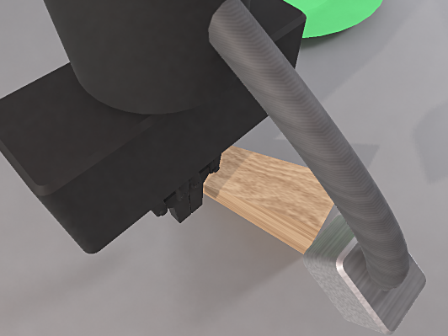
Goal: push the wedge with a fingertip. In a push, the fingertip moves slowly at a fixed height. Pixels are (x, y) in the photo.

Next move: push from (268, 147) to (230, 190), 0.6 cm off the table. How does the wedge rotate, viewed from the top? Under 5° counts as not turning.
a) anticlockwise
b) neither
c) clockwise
a
